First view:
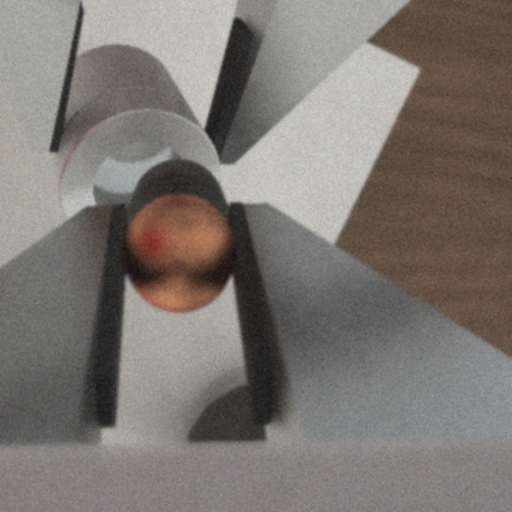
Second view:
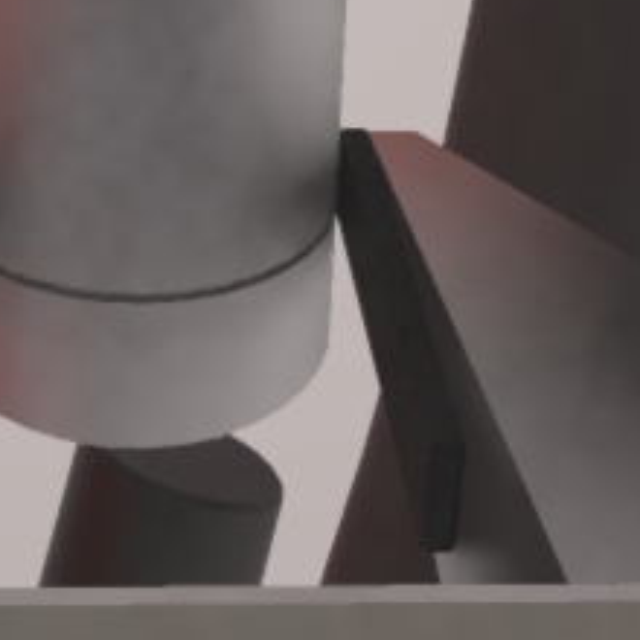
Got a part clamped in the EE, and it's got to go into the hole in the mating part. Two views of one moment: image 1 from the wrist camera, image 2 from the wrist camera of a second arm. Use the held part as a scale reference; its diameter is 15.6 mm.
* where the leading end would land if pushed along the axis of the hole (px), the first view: [166, 177]
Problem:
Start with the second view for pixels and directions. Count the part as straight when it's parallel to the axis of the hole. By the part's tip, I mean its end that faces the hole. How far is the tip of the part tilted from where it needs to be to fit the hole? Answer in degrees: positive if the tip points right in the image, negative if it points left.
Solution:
+14°
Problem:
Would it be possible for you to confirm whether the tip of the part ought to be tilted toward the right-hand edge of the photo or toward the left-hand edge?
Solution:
It ought to be tilted toward the left-hand edge.
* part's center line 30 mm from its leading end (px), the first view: [179, 252]
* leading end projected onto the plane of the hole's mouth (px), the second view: [187, 331]
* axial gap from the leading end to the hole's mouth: 10 mm
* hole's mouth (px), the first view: [142, 186]
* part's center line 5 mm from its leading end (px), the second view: [165, 518]
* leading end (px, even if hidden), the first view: [178, 205]
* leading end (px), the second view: [183, 450]
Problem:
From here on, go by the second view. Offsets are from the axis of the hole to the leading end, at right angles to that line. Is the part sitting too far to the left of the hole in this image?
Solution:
No
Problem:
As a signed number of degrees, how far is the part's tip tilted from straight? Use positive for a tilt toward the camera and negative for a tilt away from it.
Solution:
-18°
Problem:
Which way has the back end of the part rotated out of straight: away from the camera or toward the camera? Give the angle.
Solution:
Toward the camera, 18°
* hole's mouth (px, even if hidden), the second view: [130, 314]
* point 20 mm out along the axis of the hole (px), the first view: [164, 250]
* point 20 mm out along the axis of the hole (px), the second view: [125, 547]
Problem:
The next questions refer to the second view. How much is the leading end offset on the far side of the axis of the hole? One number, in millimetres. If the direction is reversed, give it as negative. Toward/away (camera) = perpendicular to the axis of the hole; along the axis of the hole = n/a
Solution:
-2
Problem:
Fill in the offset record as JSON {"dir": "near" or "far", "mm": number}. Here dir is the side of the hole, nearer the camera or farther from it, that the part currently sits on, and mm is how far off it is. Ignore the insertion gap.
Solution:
{"dir": "near", "mm": 2}
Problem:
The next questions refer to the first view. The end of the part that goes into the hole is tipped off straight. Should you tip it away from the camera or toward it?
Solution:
toward
